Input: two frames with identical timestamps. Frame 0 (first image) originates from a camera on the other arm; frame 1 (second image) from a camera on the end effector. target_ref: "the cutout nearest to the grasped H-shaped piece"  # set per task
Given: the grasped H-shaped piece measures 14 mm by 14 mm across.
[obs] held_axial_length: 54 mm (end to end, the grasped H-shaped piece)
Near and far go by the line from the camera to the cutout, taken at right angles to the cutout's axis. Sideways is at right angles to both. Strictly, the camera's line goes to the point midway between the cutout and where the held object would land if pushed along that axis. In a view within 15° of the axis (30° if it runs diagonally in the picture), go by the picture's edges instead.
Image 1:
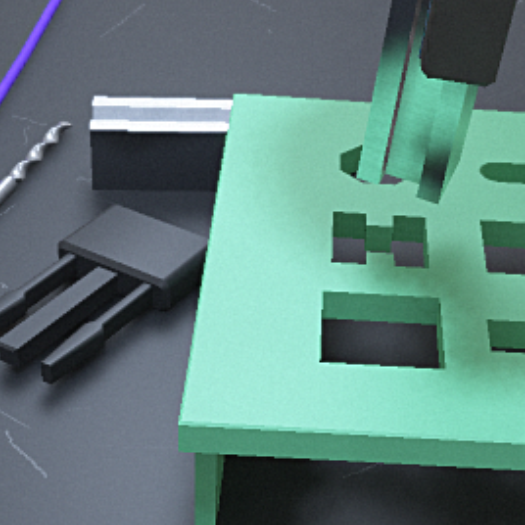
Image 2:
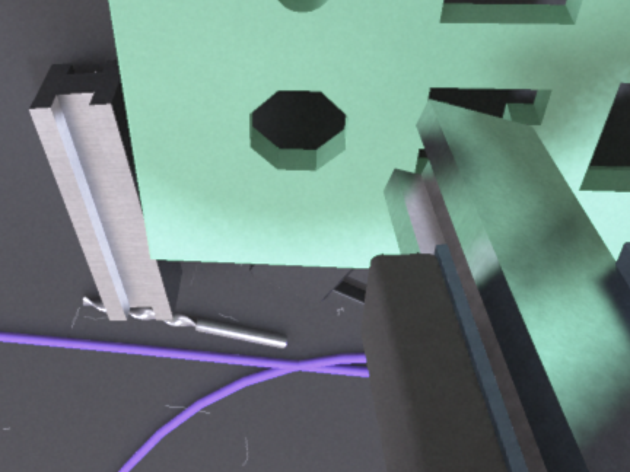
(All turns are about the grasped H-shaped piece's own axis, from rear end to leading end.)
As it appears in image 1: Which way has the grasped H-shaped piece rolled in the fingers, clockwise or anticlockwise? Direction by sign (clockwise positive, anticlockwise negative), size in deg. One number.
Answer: 17
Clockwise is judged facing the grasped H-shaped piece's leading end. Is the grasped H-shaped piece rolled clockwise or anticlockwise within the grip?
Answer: anticlockwise
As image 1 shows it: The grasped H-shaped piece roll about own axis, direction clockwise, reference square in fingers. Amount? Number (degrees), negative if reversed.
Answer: 17
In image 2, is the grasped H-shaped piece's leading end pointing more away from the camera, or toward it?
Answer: away
